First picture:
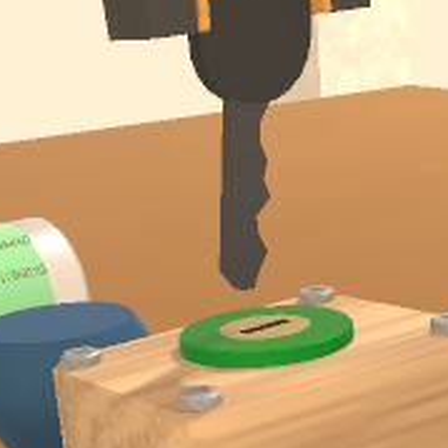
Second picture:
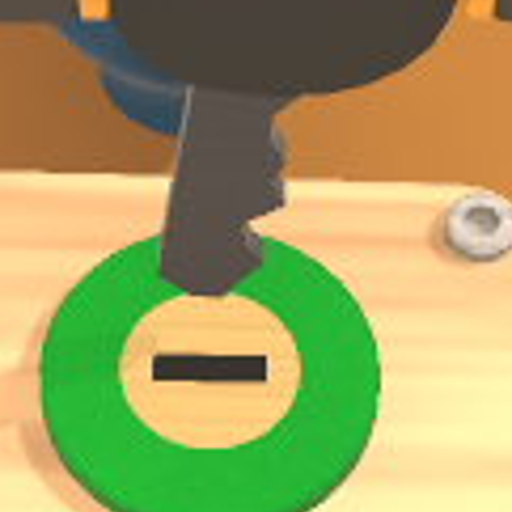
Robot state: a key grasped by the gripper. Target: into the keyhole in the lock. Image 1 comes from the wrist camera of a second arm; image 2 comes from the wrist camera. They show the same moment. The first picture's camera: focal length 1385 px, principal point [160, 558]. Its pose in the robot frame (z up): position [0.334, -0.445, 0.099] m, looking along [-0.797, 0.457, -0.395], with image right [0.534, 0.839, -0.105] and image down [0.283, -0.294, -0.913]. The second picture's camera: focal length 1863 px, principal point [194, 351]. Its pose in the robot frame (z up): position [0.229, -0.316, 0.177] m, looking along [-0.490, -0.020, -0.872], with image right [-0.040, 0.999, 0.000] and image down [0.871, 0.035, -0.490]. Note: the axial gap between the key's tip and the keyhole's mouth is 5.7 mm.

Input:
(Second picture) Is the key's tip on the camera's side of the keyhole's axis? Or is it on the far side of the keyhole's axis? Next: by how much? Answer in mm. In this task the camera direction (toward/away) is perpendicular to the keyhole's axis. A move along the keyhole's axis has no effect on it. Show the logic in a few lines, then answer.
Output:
The second picture: lower end at [207, 286], keyhole at [209, 368]
The first picture: lower end at [244, 288], keyhole at [264, 326]
Let g be the gap along the axis, d the offset away from the second picture's camera, and s the offset to the right in the second picture
s ≈ -0.3 mm
In the second picture it looks 6.6 mm out along the axis: 0.48 g + 0.88 d = 6.6
In the first picture it looks 6.3 mm out along the axis: 0.97 g + 0.2 d + 0.15 s = 6.3
Solving: g = 5.6 mm, d = 4.4 mm
So: far side, 4.4 mm
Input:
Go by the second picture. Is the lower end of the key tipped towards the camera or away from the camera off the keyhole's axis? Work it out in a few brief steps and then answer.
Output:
If it were straight, the key would be seen about 31° from end-on
It's seen about 30° from end-on
Its back end leans 31 - 30 = 1° towards the camera, so its lower end points away from the camera
So: away
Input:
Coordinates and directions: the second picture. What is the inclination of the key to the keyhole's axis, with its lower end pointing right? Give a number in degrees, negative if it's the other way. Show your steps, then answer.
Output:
Lower end at [207, 286]
30 mm back along its center line: [261, 64]
If it were straight, that would be at [209, 51]
The difference has a component of 51.7 px right
At about 15.1 px/mm, that's 51.7 / 15.1 = 3.4 mm
Its back end leans asin(3.4 / 30) = 7° that way, so its lower end points left
So: -7
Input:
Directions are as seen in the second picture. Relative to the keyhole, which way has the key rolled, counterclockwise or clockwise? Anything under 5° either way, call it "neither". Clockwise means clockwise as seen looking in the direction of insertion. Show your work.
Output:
Across its lower end, its midline runs from [191, 285] to [223, 287]
Matched to the keyhole, that would run from [191, 285] to [223, 288]
So it's rolled about 2° counterclockwise
So: neither
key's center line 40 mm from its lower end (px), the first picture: [251, 22]
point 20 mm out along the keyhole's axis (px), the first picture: [255, 200]
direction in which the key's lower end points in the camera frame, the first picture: [-0.01, 0.93, 0.36]
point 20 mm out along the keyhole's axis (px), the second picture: [211, 235]
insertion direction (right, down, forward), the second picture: [0.00, 0.49, 0.87]
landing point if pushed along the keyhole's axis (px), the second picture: [206, 322]
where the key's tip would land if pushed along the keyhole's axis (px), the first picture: [247, 323]
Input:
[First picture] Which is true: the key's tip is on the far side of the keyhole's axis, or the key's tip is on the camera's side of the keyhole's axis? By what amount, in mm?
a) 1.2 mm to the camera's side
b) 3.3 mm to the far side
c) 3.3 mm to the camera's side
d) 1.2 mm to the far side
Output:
b
